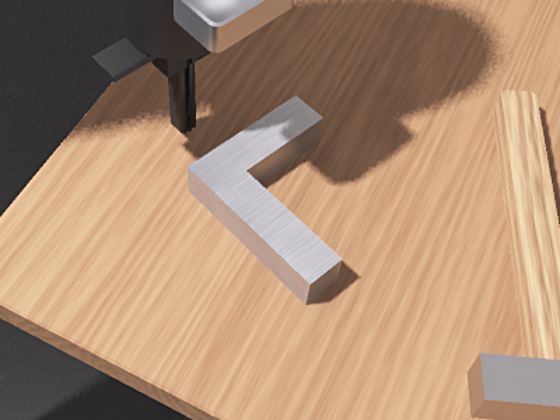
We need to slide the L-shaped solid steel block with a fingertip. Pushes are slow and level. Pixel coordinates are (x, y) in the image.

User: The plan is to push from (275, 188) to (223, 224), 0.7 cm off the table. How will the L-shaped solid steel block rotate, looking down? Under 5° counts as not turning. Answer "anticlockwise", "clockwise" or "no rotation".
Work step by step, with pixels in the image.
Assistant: In the image, it goes mostly left.
The center of mass is at (264, 191). Projected to the push's height, it's at (264, 197).
The push's line passes through the center of mass.
Pushing left, through the center of mass, slides it with almost no turn.
Answer: no rotation
